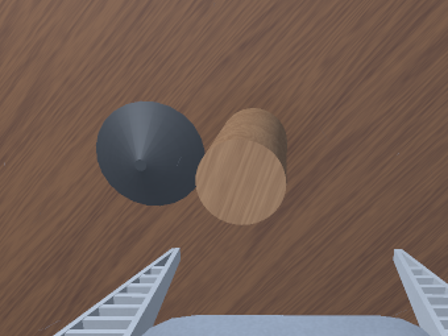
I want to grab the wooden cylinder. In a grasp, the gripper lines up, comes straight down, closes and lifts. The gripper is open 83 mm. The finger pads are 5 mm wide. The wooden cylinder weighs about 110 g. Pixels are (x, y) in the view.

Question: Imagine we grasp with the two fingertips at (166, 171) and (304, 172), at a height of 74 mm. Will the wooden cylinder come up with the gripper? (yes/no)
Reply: yes
